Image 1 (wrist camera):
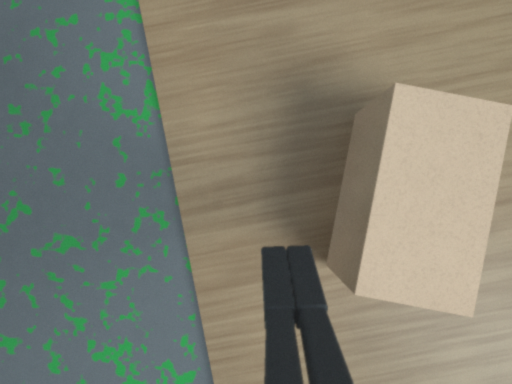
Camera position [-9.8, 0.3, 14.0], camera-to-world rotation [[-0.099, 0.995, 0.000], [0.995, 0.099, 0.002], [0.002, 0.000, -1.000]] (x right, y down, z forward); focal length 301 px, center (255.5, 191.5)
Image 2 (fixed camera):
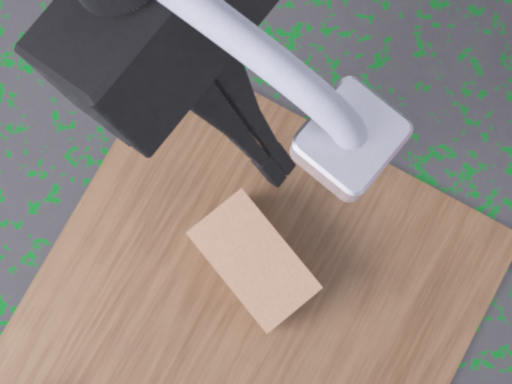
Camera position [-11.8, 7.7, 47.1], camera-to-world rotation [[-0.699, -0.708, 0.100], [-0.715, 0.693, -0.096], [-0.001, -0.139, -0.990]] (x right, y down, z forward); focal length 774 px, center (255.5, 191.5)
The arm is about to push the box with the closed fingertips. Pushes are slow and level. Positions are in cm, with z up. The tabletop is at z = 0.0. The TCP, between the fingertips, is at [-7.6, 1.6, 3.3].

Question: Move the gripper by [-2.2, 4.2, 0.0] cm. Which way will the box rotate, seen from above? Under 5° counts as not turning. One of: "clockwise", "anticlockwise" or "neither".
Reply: anticlockwise
